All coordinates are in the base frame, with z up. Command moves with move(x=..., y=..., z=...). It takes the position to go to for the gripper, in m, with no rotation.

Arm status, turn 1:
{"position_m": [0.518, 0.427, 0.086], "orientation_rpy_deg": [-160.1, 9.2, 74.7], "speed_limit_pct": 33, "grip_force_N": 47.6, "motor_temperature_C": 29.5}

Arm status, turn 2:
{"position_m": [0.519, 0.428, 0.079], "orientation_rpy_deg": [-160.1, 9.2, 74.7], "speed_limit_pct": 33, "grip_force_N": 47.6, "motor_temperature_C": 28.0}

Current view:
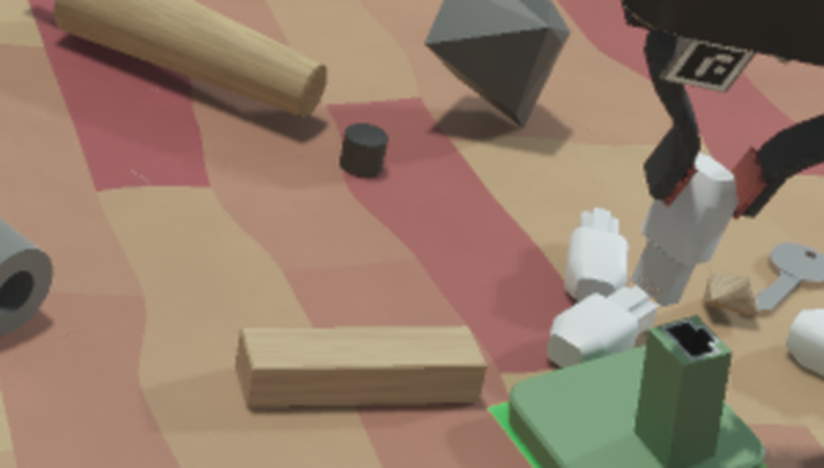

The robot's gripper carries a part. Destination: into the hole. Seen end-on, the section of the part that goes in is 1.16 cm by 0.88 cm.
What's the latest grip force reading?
47.6 N
